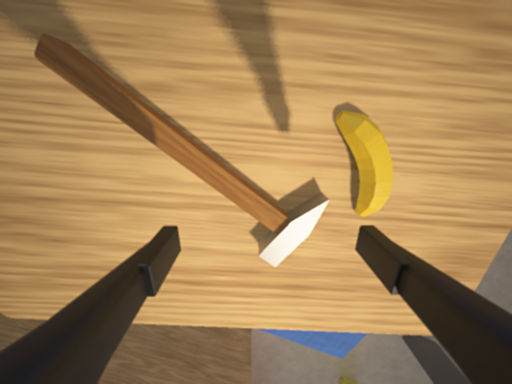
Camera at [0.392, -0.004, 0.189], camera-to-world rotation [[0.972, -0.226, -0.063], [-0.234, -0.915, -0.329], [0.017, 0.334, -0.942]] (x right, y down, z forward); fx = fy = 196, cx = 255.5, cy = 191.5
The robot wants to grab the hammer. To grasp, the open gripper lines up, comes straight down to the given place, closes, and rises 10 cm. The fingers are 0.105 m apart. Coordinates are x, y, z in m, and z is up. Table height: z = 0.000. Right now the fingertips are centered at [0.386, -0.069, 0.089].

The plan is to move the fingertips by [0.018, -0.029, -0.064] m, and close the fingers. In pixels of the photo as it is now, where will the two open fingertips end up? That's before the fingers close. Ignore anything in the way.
[232, 221] and [343, 221]

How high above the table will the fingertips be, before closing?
0.025 m

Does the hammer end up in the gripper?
No
